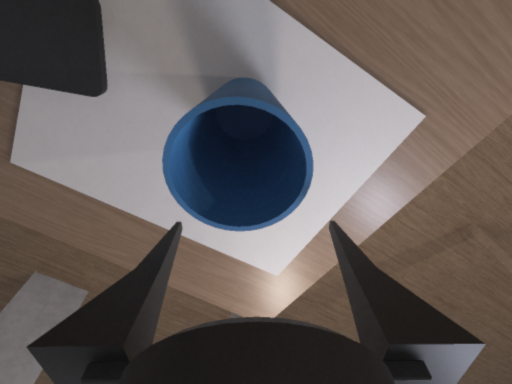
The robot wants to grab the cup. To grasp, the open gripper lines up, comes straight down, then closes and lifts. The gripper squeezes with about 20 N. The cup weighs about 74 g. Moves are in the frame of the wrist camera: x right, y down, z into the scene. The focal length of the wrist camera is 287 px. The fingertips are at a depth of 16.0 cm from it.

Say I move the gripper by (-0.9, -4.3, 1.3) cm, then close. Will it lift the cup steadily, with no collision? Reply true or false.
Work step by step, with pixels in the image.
Open fingertips: (171, 150) and (308, 149)
Their height above the table: 7.7 cm
Way in: clear.
The fingers overlap it by 3.1 cm from their tips.
Width at the pads: 7.6 cm
Once gripped, the pads press on it head-on.
Weight: about 74 g
Center of mass: (242, 134), 0.2 cm horizontally from the middle of where it's gripped
The pads can hold that.
Answer: true

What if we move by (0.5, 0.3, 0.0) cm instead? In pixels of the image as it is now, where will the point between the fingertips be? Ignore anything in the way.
(264, 229)

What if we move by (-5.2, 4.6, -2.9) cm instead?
(140, 331)

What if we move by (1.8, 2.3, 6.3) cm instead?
(279, 244)

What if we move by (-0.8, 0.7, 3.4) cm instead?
(244, 229)

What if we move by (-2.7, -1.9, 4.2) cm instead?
(217, 189)

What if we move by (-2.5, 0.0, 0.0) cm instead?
(211, 225)

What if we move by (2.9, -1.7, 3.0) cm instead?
(299, 193)
